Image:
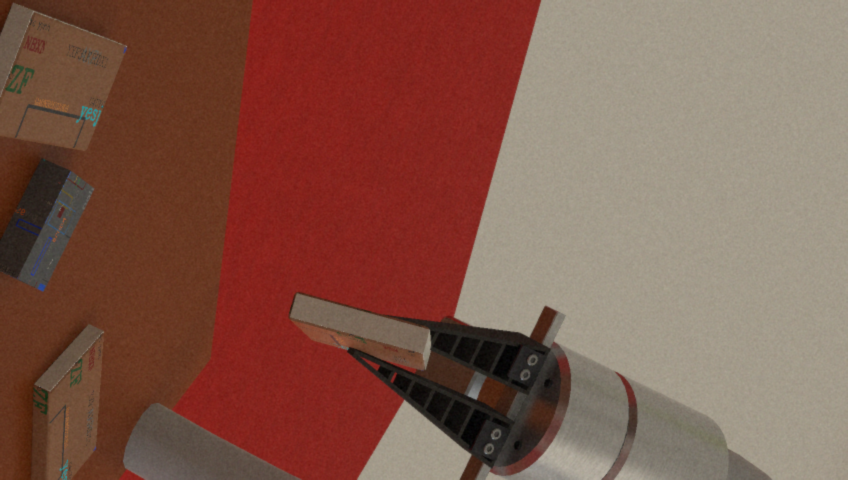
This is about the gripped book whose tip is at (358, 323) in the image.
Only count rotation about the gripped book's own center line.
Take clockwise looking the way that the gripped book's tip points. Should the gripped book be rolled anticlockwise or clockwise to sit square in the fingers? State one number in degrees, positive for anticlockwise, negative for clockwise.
11

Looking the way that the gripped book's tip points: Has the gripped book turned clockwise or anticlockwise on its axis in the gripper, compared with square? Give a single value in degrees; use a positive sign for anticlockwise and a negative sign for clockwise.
-11

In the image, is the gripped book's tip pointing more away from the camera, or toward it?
toward
